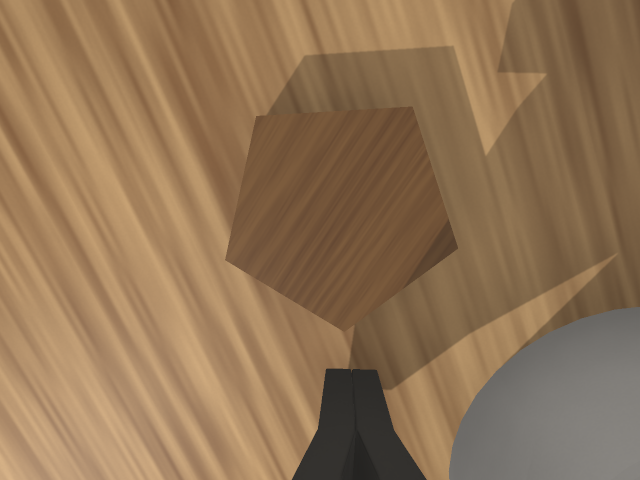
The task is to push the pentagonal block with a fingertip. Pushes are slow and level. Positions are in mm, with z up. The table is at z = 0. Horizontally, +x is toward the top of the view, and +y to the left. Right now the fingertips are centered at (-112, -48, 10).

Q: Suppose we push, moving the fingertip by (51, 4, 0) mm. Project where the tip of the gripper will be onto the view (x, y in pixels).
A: (340, 254)

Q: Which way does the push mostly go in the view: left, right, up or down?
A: up

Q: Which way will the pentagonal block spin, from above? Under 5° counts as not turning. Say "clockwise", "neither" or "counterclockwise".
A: neither
